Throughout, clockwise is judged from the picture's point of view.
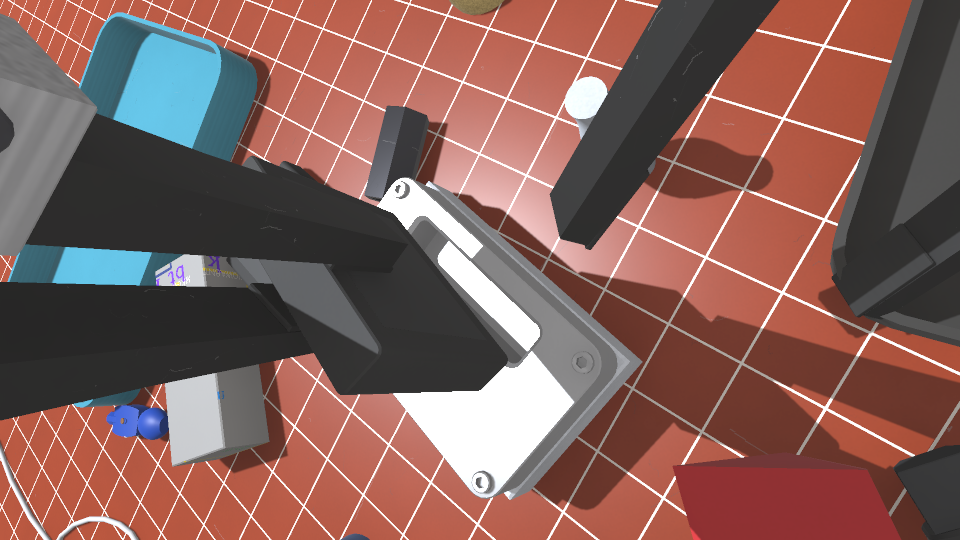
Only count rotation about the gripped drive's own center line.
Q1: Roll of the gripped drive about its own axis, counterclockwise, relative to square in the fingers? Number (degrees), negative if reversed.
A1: -5

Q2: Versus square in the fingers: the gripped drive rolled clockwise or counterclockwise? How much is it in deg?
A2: clockwise, 5°
